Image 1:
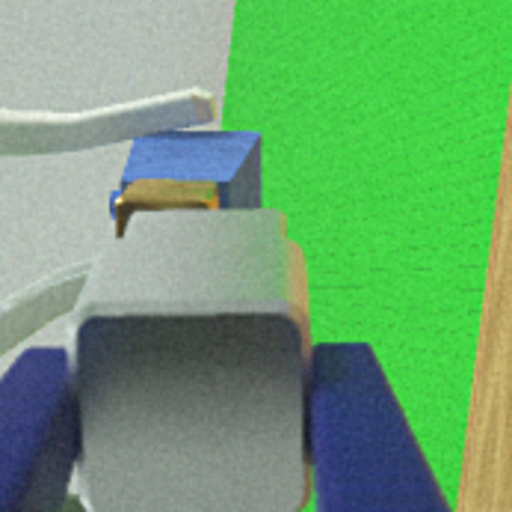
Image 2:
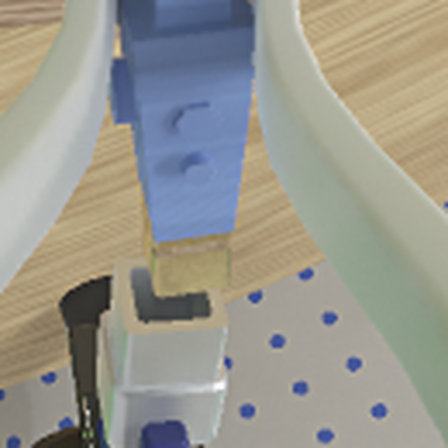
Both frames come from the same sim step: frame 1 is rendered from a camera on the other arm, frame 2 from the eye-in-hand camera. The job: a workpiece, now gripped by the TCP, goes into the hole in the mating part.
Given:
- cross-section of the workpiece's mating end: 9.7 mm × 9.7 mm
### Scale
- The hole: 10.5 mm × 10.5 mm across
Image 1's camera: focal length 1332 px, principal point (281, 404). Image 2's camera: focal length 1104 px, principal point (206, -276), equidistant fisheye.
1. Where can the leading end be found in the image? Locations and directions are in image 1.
(163, 247)

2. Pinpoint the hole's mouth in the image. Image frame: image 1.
(210, 285)

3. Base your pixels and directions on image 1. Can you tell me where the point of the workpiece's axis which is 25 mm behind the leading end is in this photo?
(186, 206)

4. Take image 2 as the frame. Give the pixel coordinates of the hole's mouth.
(170, 292)

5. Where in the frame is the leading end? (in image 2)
(185, 267)

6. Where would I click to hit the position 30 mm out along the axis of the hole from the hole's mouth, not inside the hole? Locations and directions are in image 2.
(189, 142)

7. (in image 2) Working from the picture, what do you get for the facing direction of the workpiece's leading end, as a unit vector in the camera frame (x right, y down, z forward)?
[0.00, 0.94, 0.35]

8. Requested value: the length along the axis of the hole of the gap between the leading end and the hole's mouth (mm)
11.8

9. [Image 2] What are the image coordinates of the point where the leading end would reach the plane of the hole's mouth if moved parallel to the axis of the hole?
(178, 320)

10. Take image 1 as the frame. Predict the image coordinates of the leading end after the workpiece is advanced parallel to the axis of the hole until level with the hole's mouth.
(153, 283)

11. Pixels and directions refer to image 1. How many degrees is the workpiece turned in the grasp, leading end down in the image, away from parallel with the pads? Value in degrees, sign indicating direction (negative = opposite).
0

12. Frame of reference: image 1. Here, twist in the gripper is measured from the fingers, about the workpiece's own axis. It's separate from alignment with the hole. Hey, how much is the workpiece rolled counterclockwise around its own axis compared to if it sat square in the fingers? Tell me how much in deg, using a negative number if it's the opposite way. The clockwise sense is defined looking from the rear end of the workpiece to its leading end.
+12

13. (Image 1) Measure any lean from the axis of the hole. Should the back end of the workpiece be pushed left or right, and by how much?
Left, 3°

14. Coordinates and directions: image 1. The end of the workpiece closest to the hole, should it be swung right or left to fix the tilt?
It should be swung right.

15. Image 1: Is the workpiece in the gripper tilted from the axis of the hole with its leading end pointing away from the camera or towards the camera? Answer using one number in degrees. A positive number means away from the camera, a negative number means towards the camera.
-5

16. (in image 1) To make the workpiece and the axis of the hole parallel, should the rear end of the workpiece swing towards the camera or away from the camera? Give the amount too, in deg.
5 degrees towards
